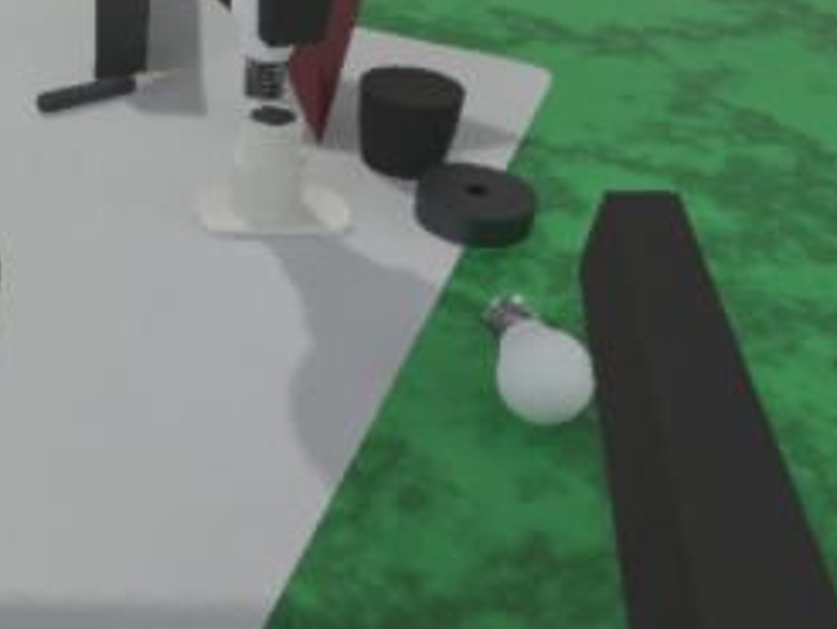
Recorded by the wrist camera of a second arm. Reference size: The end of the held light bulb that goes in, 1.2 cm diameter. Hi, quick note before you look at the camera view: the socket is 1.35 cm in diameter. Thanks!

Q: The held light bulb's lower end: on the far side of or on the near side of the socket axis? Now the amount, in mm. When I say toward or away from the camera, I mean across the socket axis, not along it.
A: Hard to tell from this view: somewhere between 11 mm to the near side and 0 mm. I'd look again from closer, or from another side.
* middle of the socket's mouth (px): [273, 115]
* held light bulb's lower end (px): [262, 96]
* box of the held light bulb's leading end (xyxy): [242, 89, 283, 102]
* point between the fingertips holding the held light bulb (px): [268, 23]
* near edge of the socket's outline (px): [272, 125]
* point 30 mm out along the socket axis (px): [282, 15]
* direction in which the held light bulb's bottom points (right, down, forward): [-0.10, 0.93, 0.36]
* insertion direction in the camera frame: [-0.09, 0.89, 0.44]
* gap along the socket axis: 7 mm
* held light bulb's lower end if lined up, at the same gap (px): [275, 93]
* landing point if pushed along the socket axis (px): [260, 118]
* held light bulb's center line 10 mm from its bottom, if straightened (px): [265, 62]
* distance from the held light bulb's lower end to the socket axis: 4 mm
